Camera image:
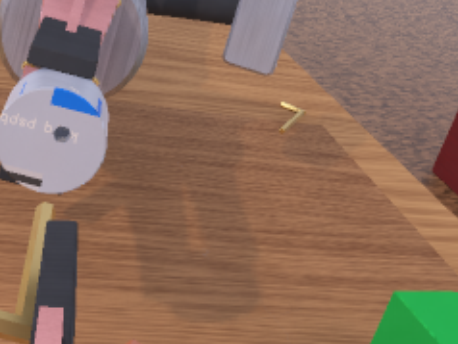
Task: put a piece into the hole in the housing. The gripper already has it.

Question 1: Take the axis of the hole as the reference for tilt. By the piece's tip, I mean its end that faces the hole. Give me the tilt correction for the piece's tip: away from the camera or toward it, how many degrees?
Away from the camera, 4.5°

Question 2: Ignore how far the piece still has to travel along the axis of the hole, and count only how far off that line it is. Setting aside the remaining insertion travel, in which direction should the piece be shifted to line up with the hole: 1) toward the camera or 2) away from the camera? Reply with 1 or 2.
2
